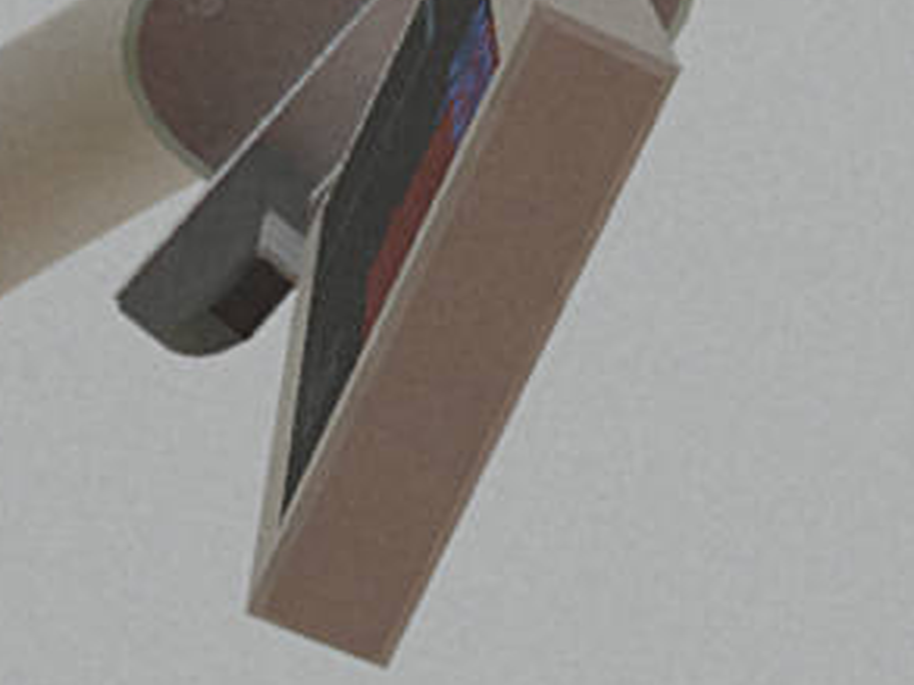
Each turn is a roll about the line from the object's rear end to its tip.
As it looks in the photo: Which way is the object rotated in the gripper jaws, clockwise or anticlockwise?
Anticlockwise
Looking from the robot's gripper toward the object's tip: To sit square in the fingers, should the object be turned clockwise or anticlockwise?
Anticlockwise
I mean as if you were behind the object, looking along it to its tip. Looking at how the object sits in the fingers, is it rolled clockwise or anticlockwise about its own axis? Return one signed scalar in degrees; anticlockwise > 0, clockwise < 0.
-16.5
